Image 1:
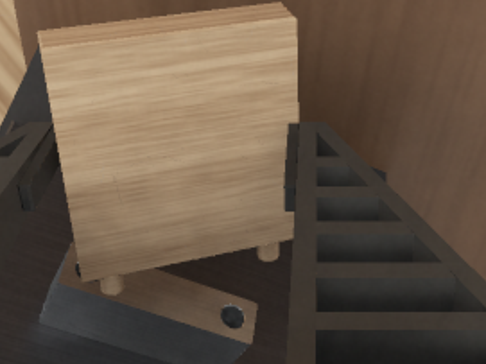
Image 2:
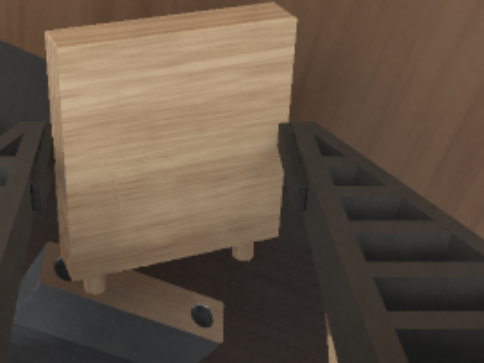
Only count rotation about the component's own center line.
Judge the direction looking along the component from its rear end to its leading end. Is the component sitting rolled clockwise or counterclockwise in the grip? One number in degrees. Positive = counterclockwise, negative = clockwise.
20

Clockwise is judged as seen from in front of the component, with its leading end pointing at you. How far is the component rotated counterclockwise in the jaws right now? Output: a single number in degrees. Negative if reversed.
-20

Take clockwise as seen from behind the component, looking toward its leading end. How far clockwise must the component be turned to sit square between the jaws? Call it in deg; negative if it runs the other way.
20
